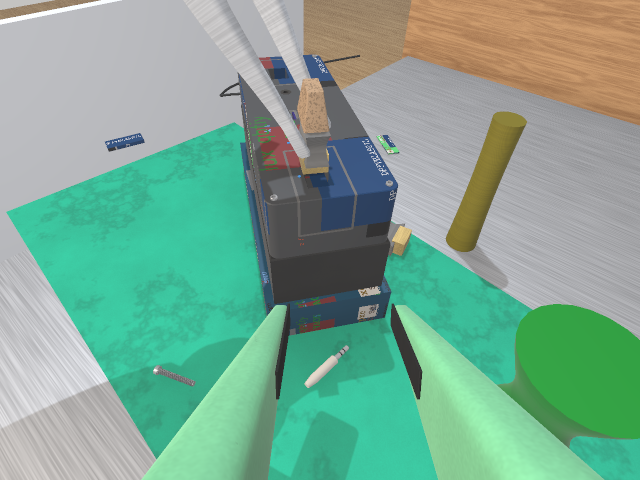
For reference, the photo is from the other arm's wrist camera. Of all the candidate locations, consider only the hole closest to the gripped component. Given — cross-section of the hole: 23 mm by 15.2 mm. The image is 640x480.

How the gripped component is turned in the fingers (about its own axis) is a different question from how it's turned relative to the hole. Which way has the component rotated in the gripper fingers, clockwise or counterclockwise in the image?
Counterclockwise

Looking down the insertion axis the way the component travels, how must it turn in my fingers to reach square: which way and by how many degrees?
Clockwise, 31 degrees

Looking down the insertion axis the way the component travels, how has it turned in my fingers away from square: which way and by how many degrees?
Counterclockwise, 31 degrees

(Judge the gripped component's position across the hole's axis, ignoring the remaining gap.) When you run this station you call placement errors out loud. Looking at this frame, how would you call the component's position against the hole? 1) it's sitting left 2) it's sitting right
1
